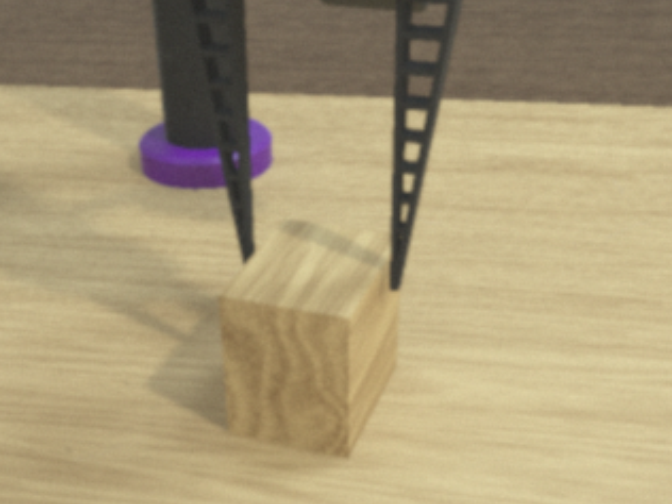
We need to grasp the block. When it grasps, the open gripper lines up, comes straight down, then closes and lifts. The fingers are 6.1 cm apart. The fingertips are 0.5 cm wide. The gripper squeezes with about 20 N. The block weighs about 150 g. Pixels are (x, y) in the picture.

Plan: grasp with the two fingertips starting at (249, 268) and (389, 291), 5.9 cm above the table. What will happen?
It's held firmly, and lifts cleanly.
